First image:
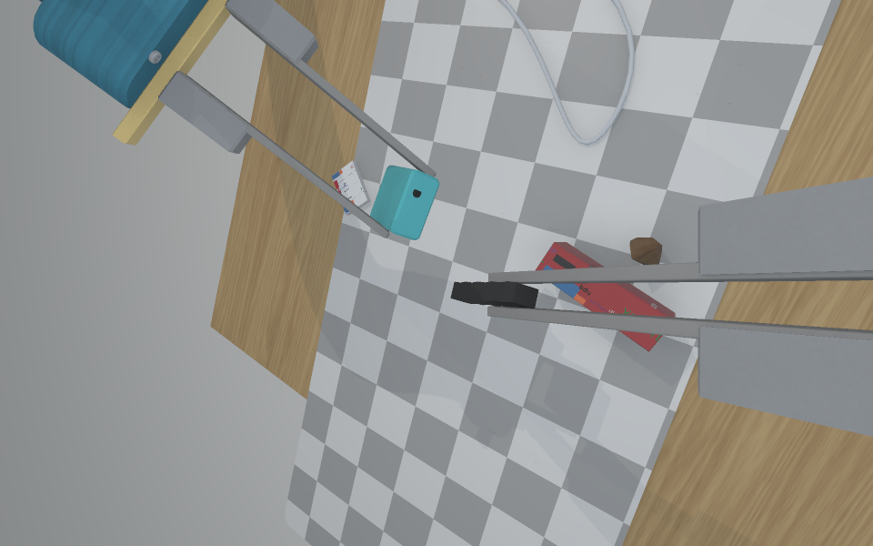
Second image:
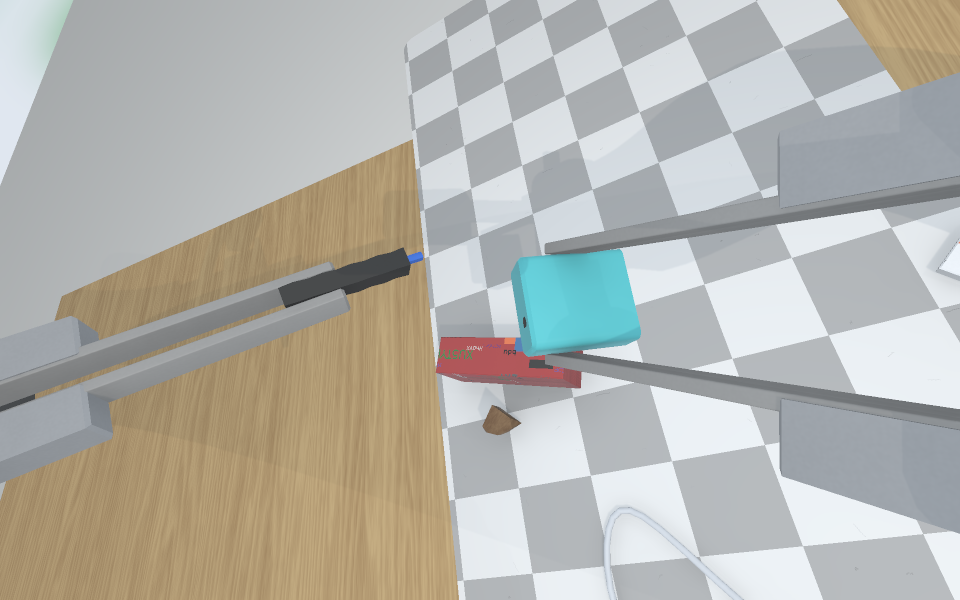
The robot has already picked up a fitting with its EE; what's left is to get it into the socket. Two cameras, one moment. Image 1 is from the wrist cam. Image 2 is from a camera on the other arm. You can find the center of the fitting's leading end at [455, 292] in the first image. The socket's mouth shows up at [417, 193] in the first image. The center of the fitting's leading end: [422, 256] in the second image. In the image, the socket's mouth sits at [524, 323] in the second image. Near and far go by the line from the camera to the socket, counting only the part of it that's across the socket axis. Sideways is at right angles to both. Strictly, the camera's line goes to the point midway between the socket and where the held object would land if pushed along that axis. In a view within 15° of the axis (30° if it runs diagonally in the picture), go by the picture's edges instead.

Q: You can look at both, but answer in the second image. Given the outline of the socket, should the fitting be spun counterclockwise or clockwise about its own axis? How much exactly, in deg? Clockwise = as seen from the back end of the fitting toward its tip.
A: Unclear from this view: probably between 9° clockwise and 23° counterclockwise. A closer look or another angle would help.
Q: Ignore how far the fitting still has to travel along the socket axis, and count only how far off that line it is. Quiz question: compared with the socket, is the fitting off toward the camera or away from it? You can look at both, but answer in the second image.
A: Away from it
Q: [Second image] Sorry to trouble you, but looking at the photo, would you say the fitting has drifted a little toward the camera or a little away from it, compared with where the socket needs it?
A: away
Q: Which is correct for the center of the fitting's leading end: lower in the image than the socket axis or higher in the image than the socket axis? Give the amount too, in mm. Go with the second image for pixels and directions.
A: 25.0 mm higher
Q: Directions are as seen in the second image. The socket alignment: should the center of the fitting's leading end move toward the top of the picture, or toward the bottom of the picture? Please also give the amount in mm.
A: 25.0 mm down
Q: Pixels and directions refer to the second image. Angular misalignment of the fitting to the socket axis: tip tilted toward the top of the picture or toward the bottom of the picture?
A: Up
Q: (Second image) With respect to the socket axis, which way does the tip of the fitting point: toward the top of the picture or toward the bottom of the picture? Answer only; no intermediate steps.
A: Up
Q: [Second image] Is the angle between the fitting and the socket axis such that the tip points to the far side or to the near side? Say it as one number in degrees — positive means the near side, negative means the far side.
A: -11
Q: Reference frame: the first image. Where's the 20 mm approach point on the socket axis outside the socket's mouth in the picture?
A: [435, 199]
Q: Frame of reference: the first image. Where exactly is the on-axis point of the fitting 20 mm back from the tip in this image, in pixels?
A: [480, 293]
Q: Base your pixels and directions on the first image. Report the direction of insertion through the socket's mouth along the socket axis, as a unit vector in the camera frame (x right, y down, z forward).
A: [-0.43, -0.28, 0.86]
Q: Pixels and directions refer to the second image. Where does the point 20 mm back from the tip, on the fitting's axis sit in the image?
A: [367, 273]
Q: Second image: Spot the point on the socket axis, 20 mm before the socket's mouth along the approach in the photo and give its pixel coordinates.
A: [459, 330]
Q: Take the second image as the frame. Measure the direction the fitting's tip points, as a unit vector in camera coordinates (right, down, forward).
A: [0.88, -0.33, 0.33]
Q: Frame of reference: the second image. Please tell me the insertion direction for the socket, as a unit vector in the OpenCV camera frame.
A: [0.98, -0.10, 0.16]
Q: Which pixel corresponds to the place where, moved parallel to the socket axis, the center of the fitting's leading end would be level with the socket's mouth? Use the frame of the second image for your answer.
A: [499, 250]
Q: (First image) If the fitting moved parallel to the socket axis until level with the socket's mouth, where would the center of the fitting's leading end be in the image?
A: [428, 273]
